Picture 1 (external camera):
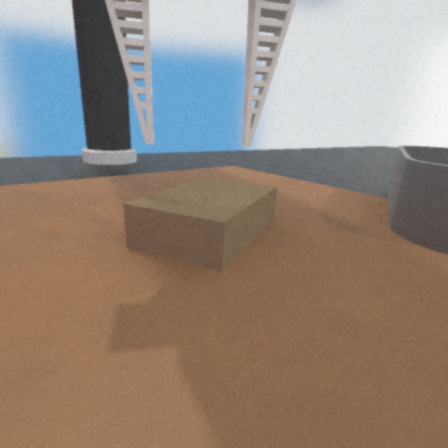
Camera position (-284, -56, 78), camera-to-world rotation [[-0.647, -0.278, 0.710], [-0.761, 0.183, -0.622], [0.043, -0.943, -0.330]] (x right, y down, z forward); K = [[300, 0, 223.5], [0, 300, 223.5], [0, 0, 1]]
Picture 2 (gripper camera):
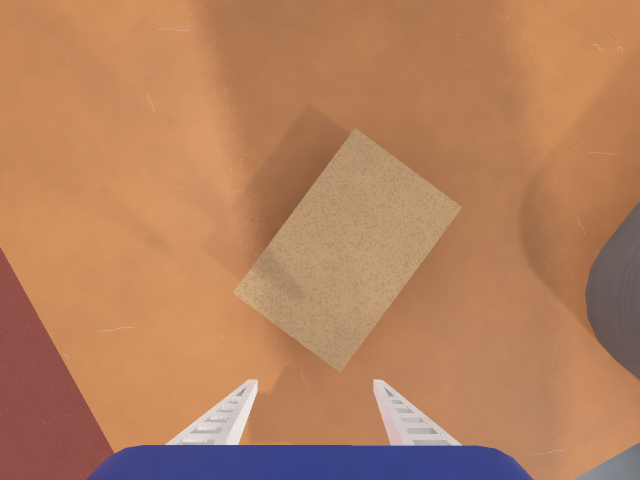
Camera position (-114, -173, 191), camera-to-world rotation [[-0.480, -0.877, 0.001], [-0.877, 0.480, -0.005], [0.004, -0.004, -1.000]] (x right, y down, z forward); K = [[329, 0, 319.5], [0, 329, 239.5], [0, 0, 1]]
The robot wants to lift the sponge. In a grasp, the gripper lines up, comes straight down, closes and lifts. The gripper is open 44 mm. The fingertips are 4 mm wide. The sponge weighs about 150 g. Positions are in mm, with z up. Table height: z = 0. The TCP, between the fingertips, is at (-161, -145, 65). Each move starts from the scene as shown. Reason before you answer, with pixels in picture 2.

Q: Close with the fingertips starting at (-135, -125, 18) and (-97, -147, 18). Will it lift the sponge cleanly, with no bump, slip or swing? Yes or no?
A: Open fingertips: (257, 320) and (260, 236)
Their height above the table: 18 mm
Way in: clear.
The fingers overlap it by 10 mm from their tips.
They meet a corner or a slope.
That's too steep for friction to hold.
Answer: No

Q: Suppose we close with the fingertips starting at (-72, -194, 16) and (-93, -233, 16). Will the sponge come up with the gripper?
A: Open fingertips: (317, 153) and (399, 152)
Their height above the table: 16 mm
Way in: clear.
The fingers overlap it by 12 mm from their tips.
They meet a corner or a slope.
That's too steep for friction to hold.
Answer: No
